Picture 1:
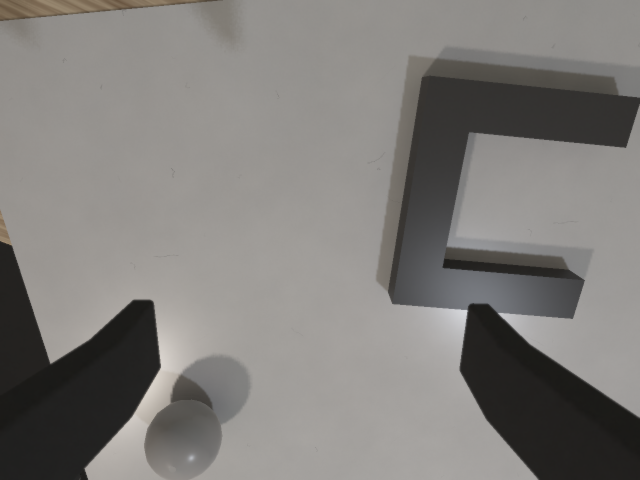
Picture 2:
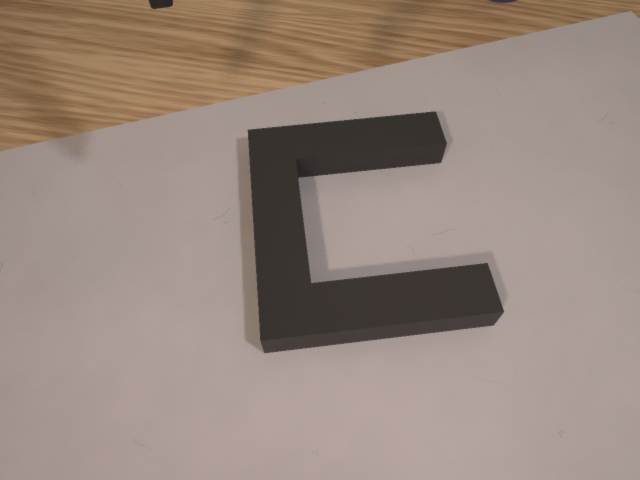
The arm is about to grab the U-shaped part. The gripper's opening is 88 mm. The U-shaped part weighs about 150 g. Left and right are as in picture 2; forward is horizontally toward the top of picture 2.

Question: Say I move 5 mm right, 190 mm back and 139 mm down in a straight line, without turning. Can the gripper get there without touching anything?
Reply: No
